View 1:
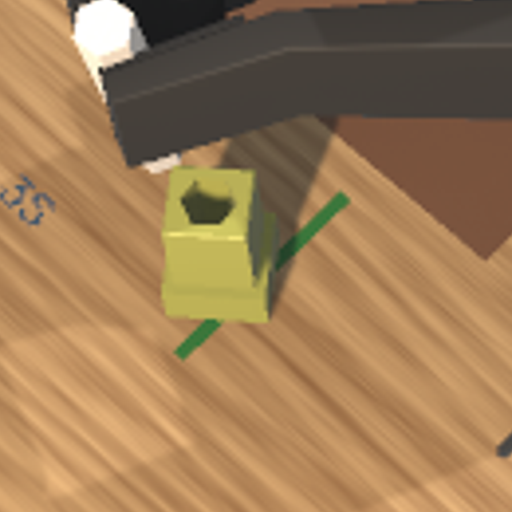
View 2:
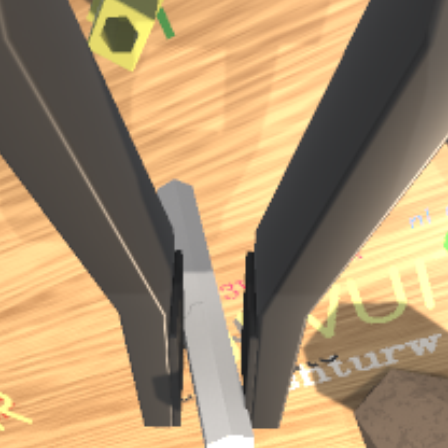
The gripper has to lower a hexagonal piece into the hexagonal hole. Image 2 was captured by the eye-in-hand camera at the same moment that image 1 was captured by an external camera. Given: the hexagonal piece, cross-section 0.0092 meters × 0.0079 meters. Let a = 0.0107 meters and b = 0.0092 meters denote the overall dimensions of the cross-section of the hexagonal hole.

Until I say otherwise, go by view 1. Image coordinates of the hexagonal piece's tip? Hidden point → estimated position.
[159, 146]

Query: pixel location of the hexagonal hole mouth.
[208, 201]

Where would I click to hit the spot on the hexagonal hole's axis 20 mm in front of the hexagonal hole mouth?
[198, 152]

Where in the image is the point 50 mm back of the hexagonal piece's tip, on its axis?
[118, 58]

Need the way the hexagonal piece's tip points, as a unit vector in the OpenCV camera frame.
[0.04, 0.35, 0.94]

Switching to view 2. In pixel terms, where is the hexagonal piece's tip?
[174, 196]

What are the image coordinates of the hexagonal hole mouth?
[119, 34]

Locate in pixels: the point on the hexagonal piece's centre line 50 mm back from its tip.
[213, 372]

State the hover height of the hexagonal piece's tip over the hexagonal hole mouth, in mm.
62 mm

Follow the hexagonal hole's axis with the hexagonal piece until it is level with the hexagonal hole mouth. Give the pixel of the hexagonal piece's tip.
[185, 70]

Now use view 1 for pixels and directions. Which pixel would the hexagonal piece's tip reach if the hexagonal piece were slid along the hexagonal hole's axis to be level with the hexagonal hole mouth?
[193, 302]

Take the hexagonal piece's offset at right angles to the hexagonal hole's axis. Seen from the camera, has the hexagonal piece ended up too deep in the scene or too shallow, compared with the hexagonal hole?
Too shallow

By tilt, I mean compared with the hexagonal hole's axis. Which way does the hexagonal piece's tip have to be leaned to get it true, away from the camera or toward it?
Toward

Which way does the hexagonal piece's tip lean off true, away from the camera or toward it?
Away

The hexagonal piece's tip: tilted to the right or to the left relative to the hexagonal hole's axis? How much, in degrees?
Right, 3°

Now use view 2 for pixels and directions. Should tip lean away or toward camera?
away

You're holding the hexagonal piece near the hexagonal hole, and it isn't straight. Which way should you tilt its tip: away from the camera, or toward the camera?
away

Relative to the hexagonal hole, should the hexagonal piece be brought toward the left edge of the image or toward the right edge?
It should be brought toward the left edge.

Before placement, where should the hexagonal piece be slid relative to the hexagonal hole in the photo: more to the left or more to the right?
It should be slid more to the left.
